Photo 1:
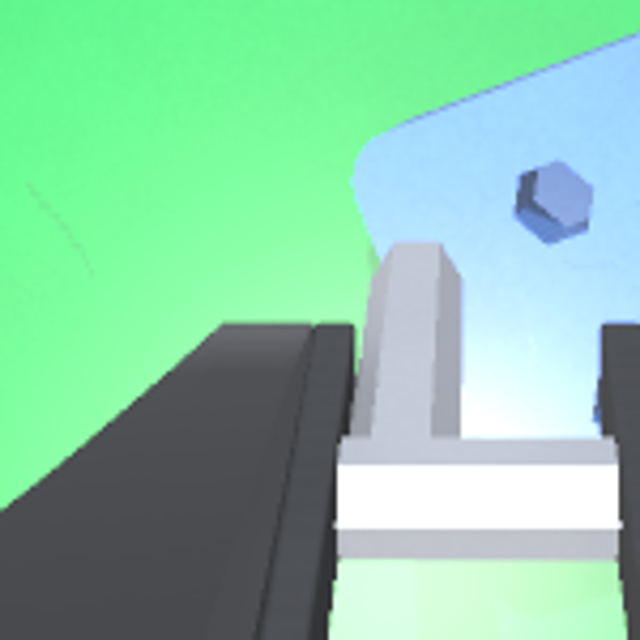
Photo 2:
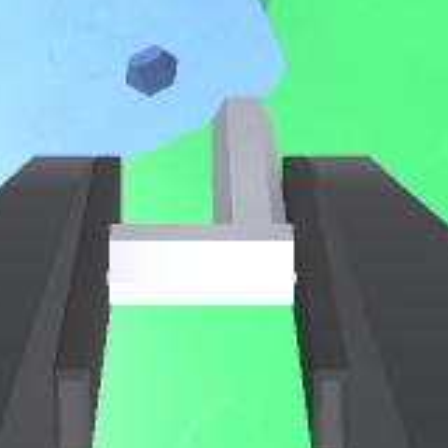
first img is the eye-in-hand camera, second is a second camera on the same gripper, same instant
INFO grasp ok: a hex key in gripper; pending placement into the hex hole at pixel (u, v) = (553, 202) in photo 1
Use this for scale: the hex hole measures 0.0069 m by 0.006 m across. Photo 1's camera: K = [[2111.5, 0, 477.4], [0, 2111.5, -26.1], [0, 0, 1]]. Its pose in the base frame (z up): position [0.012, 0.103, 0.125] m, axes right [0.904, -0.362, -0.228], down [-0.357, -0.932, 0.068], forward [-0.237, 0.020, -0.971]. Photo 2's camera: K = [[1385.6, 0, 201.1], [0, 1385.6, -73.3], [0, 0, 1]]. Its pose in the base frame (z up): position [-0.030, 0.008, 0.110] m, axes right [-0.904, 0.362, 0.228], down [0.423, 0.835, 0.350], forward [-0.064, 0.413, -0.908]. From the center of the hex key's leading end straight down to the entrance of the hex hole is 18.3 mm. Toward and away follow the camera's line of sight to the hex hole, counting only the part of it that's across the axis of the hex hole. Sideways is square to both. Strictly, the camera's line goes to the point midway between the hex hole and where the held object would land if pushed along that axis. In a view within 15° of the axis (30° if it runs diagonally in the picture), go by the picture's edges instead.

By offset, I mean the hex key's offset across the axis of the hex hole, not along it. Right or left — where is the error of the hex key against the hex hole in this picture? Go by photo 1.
Left
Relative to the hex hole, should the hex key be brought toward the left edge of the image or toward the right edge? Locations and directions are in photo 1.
It should be brought toward the right edge.
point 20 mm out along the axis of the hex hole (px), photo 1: (497, 253)
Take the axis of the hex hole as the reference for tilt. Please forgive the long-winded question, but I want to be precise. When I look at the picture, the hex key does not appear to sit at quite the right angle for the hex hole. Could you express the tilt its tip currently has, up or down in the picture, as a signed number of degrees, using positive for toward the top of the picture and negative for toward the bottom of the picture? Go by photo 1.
+8.6°
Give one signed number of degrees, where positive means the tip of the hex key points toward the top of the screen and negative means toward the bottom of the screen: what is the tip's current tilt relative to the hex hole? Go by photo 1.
8.6
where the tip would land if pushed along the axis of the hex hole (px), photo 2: (202, 47)
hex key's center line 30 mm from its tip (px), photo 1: (402, 468)
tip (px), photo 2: (241, 120)
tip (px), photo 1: (417, 278)
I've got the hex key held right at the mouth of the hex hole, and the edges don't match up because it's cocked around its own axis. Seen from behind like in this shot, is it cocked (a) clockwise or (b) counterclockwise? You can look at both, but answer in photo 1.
a
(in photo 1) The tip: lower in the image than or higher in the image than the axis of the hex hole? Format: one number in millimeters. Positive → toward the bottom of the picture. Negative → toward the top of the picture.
2.4
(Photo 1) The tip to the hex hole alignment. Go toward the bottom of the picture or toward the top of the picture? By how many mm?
up, 2.4 mm
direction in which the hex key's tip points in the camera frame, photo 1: [0.00, -0.22, 0.98]
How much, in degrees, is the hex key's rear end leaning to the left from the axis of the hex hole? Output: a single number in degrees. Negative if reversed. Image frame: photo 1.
-13.0
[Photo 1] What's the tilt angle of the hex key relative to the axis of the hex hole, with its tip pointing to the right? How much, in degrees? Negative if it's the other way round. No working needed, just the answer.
-13.0
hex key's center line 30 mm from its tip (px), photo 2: (251, 243)
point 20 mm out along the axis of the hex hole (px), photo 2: (188, 155)
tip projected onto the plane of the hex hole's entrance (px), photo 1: (476, 230)
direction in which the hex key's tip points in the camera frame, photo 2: [0.00, -0.22, 0.98]
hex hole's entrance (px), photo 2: (151, 70)
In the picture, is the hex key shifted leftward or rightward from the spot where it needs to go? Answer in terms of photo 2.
It's shifted rightward.
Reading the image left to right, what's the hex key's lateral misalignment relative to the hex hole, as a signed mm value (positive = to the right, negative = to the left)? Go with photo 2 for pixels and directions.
+6.6 mm
